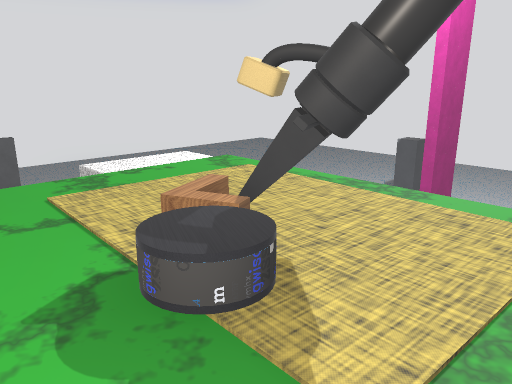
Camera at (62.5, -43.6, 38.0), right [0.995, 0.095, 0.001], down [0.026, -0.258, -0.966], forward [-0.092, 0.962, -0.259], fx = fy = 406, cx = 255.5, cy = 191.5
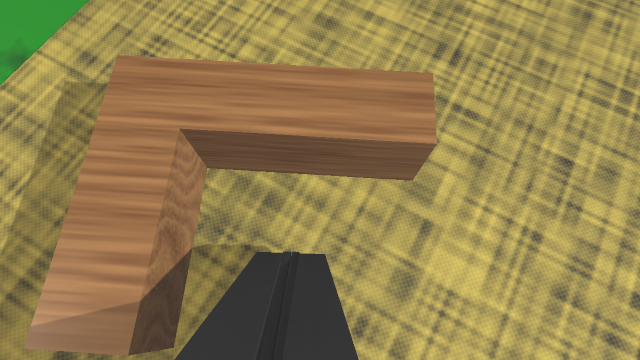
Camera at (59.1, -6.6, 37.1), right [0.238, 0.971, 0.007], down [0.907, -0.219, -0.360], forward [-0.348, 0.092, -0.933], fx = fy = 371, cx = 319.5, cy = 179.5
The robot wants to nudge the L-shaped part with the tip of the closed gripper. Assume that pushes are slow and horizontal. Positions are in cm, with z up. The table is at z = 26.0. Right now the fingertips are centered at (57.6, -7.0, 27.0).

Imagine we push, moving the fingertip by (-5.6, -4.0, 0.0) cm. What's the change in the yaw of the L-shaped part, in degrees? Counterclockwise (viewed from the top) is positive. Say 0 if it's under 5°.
-34
